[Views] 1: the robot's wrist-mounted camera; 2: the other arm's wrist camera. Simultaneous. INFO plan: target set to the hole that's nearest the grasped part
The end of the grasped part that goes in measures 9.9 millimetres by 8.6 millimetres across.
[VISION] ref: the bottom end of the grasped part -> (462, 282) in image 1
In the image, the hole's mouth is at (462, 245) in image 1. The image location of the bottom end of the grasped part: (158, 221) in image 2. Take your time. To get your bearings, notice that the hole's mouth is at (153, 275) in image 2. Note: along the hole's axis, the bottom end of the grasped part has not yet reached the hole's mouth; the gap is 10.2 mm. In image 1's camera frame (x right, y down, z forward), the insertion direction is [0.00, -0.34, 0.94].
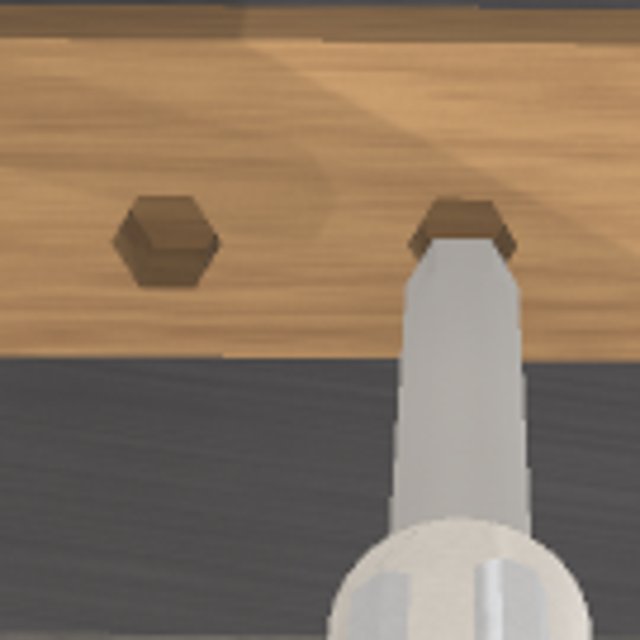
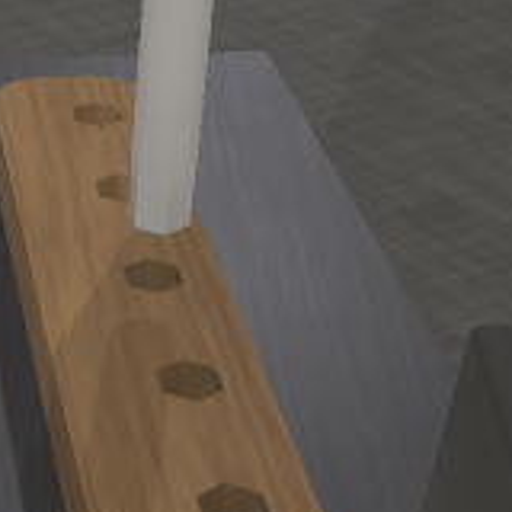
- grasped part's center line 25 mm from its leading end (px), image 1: (461, 386)
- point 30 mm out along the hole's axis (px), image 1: (461, 362)
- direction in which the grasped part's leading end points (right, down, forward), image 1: [0.00, -0.34, 0.94]
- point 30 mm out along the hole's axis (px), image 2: (168, 108)
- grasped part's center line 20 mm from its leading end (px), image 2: (168, 107)
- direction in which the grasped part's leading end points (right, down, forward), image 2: [0.02, 0.86, 0.51]
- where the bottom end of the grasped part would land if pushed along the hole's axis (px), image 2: (153, 275)
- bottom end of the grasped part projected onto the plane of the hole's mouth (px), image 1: (462, 246)
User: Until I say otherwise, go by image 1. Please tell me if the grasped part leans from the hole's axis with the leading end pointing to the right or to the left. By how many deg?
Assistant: 0 deg
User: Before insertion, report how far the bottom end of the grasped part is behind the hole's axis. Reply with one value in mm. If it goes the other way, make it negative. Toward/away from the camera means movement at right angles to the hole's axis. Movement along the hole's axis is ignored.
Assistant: 0.1
